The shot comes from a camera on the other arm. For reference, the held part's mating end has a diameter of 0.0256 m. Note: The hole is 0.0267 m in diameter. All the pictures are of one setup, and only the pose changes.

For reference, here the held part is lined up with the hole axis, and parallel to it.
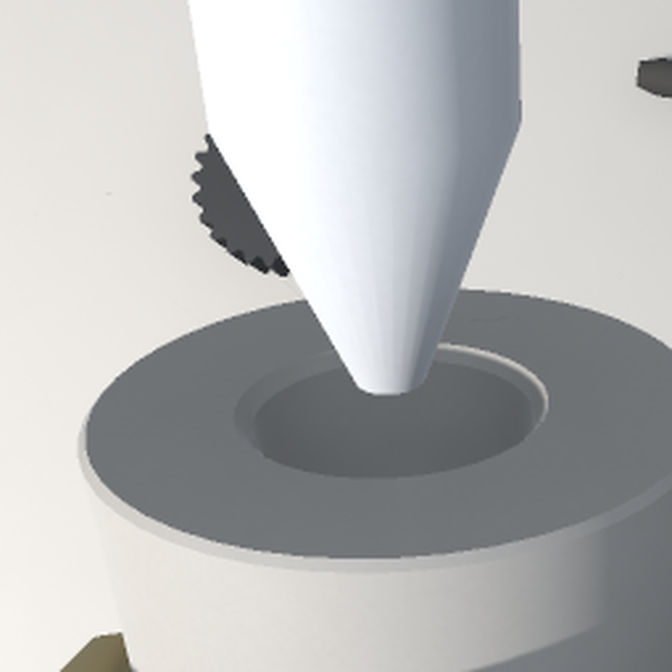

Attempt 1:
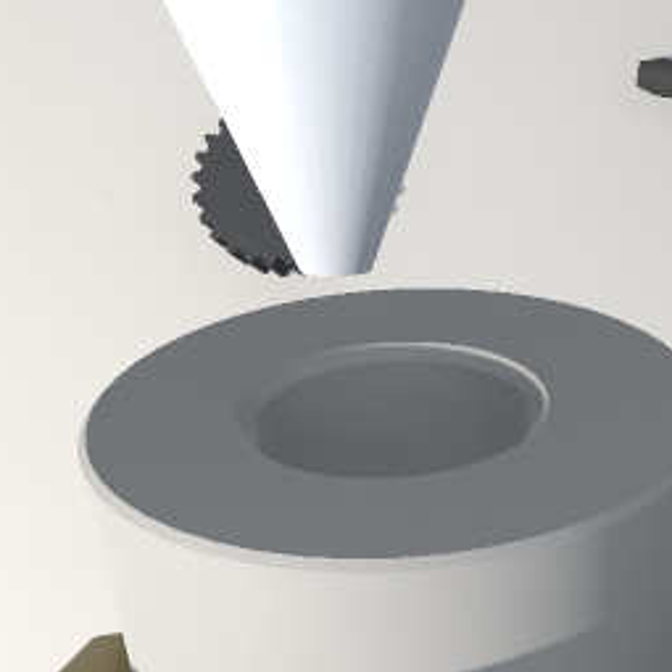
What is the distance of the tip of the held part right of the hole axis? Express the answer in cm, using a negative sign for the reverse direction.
-0.39
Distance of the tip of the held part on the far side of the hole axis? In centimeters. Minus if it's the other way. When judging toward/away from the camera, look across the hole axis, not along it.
0.37
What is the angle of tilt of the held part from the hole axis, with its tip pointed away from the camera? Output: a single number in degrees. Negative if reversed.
-9.6
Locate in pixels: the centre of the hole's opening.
(392, 403)

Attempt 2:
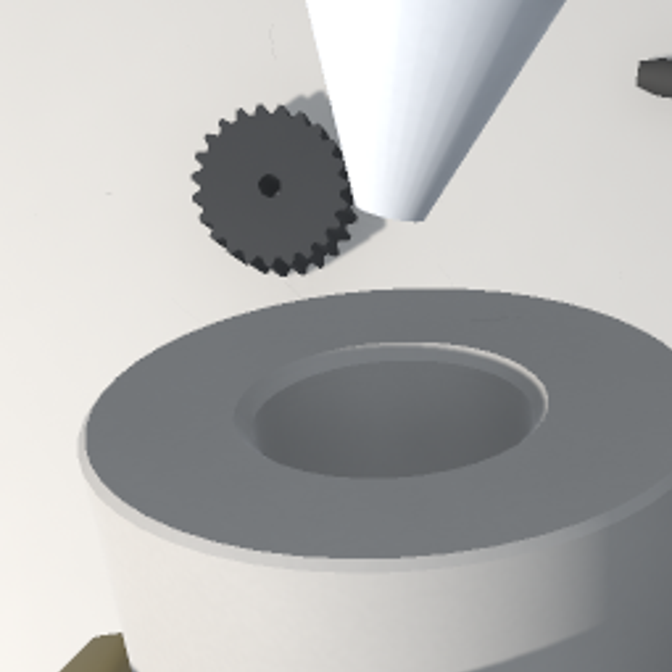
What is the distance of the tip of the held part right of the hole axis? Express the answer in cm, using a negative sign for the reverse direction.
0.13
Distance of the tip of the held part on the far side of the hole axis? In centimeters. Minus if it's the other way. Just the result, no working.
0.62
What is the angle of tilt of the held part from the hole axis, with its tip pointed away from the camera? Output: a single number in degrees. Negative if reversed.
-5.6
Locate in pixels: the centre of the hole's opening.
(392, 403)

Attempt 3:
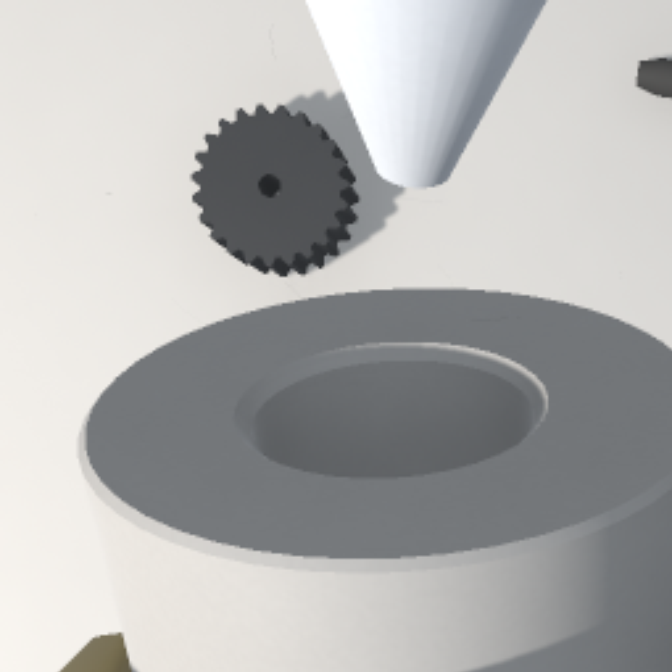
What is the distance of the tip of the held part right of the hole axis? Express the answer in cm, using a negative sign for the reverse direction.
0.35
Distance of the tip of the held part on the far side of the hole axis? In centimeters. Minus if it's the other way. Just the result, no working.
0.12
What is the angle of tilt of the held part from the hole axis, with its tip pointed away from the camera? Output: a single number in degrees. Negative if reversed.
12.1
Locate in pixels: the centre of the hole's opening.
(392, 403)

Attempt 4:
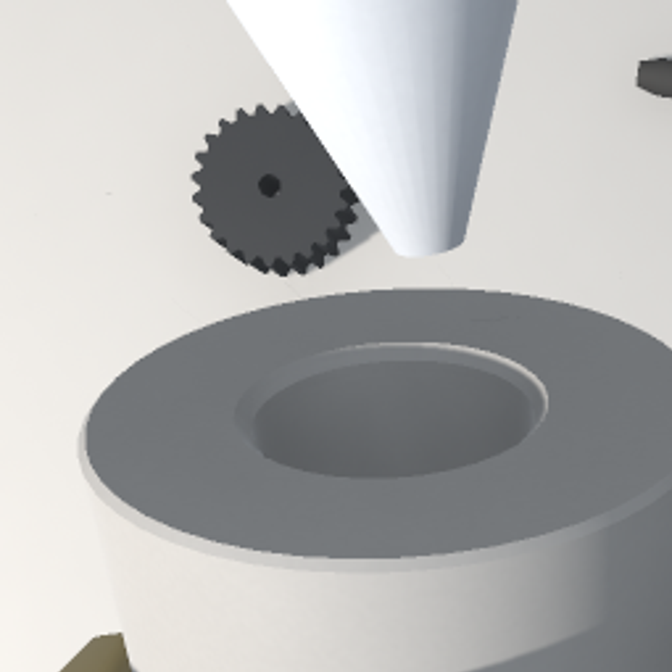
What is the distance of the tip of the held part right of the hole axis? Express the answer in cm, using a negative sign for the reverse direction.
0.45
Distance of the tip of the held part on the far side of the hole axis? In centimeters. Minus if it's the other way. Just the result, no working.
0.40
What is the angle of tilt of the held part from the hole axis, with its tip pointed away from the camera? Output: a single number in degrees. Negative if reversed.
-3.5
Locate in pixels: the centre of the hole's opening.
(392, 403)

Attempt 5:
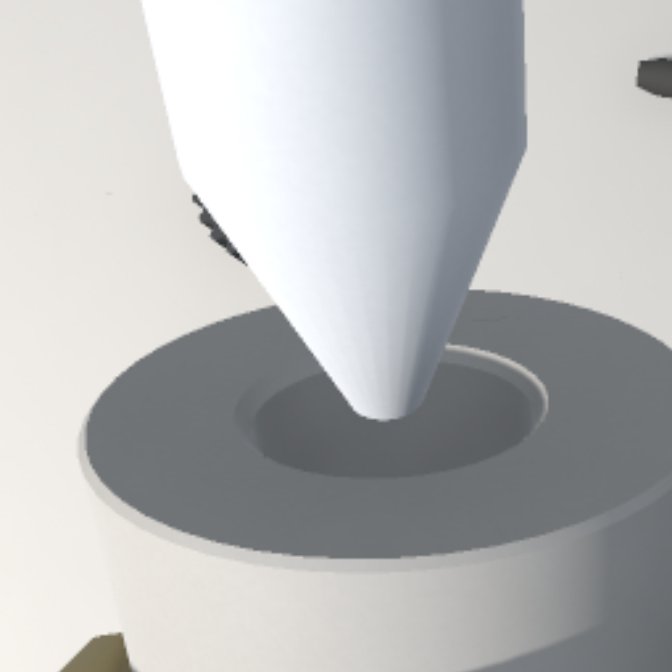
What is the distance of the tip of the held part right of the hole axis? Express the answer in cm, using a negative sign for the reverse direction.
-0.05
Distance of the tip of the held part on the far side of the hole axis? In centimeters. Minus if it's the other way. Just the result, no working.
-0.83
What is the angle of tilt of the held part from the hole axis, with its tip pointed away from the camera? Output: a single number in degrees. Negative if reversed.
10.7
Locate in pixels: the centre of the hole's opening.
(392, 403)
